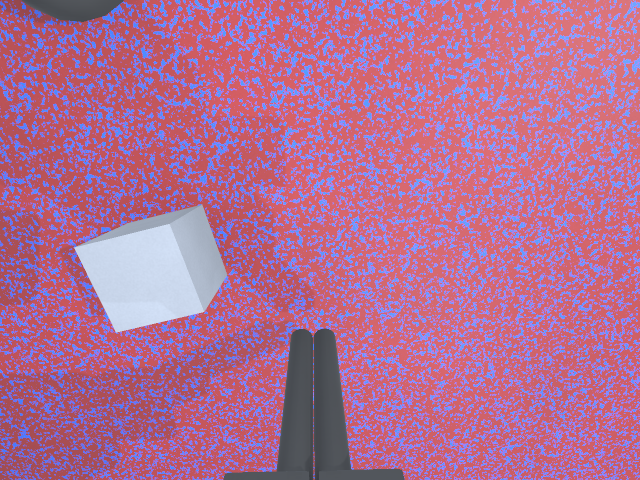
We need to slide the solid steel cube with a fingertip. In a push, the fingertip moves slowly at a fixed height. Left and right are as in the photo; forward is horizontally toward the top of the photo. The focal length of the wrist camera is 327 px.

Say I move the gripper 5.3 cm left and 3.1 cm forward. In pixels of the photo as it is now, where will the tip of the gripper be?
(172, 271)

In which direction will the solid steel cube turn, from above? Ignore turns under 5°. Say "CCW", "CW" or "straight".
straight
